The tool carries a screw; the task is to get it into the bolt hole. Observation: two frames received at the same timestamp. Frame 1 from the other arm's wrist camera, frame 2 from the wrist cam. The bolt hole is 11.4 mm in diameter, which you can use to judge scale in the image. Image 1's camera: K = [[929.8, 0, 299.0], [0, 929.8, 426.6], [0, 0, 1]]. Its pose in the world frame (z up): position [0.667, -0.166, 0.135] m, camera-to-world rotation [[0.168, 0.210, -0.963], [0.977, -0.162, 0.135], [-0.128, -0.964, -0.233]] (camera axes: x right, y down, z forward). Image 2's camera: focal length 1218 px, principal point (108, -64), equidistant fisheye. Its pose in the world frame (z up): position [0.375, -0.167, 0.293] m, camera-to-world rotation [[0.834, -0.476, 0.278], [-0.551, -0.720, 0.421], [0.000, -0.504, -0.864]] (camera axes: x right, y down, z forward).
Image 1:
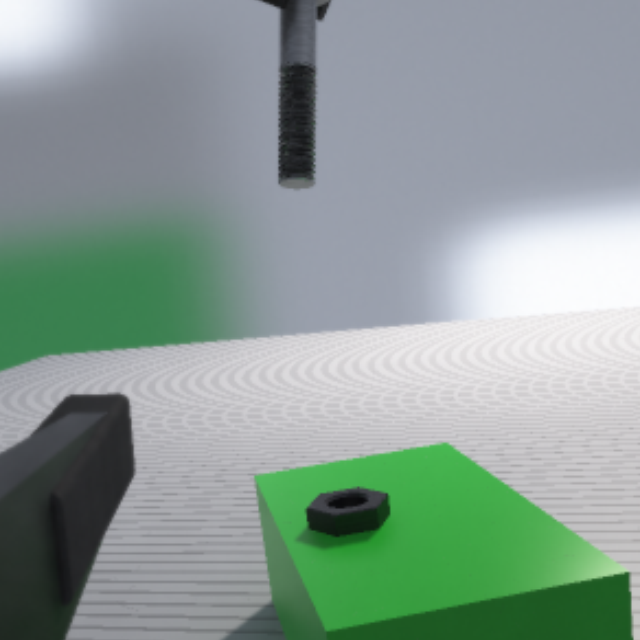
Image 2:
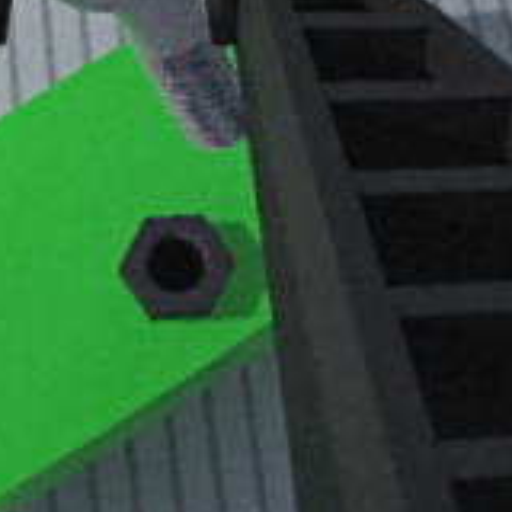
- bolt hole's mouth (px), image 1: (347, 500)
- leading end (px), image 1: (296, 184)
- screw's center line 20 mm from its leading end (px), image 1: (297, 107)
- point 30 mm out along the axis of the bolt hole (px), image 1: (334, 396)
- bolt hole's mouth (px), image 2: (177, 262)
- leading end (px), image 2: (218, 118)
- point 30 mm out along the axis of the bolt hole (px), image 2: (186, 220)
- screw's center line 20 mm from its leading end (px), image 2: (185, 56)
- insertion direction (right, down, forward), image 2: [0.00, 0.50, 0.86]
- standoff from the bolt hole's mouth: 86.9 mm
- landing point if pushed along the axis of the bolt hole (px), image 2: (182, 276)
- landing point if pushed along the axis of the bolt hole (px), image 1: (336, 501)

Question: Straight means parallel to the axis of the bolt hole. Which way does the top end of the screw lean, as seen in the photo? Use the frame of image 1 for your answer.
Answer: Right

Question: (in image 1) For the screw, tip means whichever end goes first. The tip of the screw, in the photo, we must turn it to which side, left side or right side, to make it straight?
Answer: right

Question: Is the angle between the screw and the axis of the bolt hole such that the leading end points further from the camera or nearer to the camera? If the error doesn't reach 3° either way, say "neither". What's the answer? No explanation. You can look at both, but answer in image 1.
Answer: nearer

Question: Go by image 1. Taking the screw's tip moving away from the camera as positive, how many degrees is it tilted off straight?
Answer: -14.3°

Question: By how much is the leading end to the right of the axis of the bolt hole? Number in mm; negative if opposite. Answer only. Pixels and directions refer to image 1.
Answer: -3.0

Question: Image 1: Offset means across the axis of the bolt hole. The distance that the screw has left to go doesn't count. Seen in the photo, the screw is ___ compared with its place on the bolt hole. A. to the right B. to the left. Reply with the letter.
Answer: B

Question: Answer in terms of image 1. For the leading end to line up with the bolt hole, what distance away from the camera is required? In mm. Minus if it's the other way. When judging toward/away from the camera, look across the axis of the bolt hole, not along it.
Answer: -0.3

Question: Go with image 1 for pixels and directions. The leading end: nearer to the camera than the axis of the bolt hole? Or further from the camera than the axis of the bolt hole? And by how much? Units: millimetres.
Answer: 0.3 mm further

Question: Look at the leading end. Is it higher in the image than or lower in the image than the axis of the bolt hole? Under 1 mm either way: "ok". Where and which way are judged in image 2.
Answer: lower

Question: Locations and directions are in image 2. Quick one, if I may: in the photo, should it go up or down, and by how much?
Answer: Up, 2.9 mm
